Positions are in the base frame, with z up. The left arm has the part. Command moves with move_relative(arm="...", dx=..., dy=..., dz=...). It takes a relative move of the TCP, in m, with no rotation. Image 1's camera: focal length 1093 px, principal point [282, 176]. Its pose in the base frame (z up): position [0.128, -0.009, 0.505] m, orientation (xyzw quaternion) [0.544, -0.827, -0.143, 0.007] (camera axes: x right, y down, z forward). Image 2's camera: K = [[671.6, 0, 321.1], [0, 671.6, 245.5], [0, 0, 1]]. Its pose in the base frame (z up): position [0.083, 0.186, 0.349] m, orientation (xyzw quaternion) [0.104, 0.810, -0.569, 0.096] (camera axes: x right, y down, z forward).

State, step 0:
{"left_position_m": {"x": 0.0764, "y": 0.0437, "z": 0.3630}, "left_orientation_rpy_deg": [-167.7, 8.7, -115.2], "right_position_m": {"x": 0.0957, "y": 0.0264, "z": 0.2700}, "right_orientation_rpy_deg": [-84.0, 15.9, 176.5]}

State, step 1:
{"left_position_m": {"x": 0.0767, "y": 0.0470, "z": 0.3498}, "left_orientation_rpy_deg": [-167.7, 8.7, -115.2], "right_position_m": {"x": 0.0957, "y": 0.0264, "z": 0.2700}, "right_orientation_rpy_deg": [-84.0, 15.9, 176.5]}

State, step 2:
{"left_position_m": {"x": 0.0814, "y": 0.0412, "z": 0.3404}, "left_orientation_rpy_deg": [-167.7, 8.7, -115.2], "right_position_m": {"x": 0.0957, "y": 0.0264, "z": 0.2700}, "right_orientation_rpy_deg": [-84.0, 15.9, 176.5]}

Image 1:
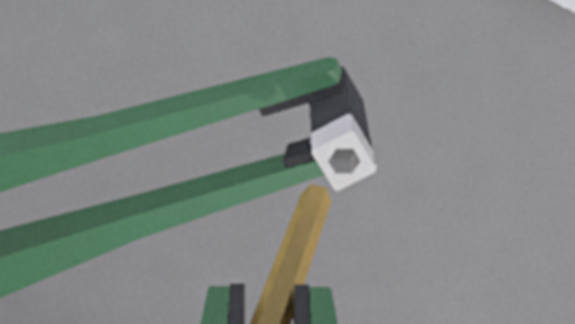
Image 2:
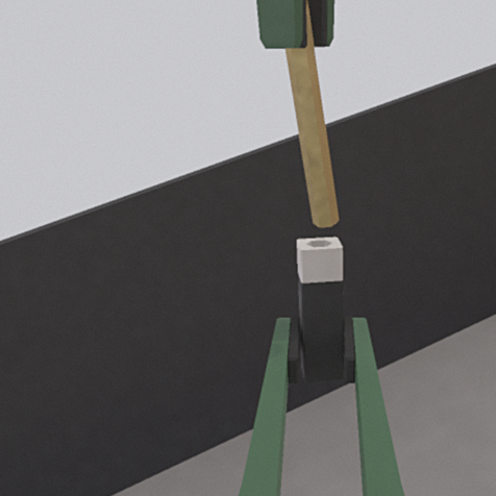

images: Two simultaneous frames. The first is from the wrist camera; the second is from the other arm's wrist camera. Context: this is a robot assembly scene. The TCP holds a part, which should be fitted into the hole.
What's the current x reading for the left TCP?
0.0814

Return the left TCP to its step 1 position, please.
move_relative(arm="left", dx=-0.0047, dy=0.0058, dz=0.0094)

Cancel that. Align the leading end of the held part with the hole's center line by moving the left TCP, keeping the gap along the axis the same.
move_relative(arm="left", dx=0.0014, dy=-0.0070, dz=0.0001)
